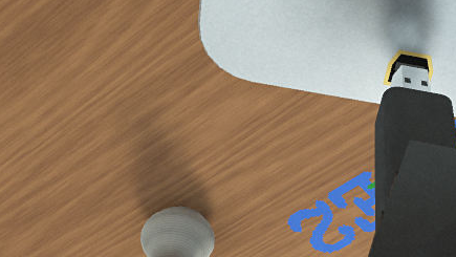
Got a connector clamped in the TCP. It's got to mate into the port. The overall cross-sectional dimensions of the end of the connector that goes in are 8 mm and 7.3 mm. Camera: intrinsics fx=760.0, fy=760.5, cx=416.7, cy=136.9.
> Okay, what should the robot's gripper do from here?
It's lined up and straight, so guide it straight in.
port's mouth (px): (410,70)
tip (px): (410,81)
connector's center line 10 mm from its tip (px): (412,108)
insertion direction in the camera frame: [-0.05, -0.61, 0.79]
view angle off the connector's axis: 33 degrees
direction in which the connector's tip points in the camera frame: [-0.05, -0.61, 0.79]
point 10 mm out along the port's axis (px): (412,97)

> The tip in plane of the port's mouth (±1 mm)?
no
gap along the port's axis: 4.1 mm
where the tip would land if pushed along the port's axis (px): (409,70)
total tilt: 0 degrees
